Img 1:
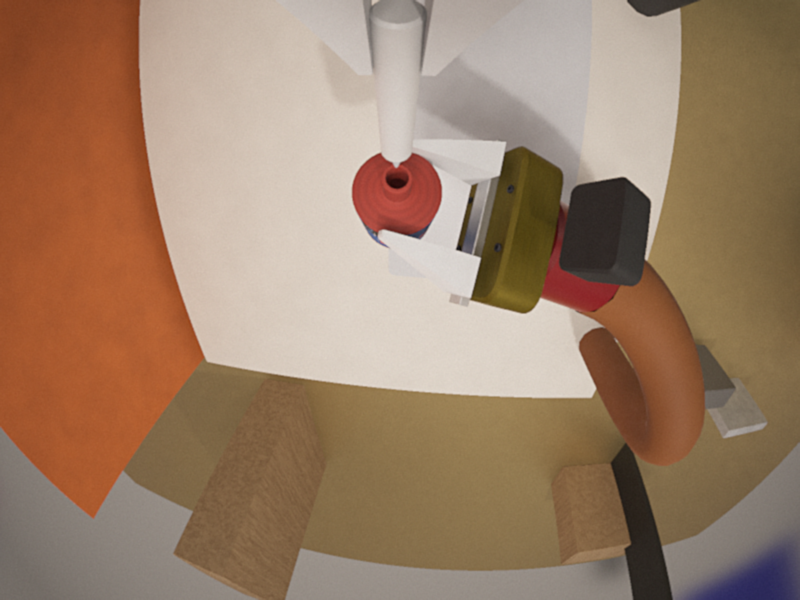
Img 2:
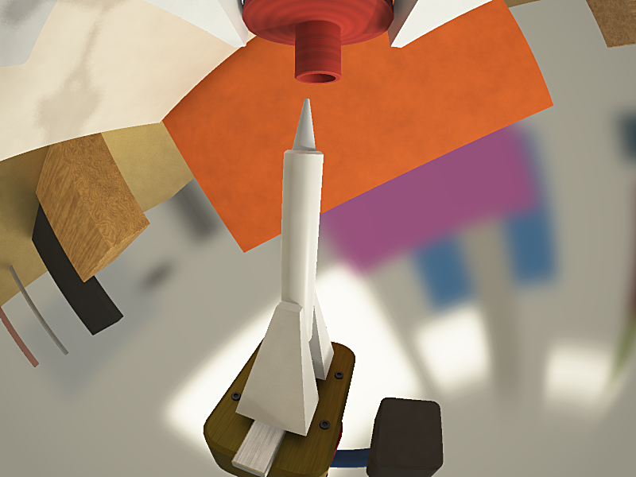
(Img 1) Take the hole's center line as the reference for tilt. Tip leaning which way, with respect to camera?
Toward the camera.
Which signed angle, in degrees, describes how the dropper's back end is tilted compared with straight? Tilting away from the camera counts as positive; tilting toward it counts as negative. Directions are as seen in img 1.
+4°
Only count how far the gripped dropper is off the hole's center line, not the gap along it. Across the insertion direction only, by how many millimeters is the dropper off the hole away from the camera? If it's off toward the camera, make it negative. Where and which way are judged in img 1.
+3.8 mm
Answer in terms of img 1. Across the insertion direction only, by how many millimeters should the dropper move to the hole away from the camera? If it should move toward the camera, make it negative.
-3.8 mm
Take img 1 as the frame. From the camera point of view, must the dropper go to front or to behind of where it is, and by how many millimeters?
To front, 3.8 mm
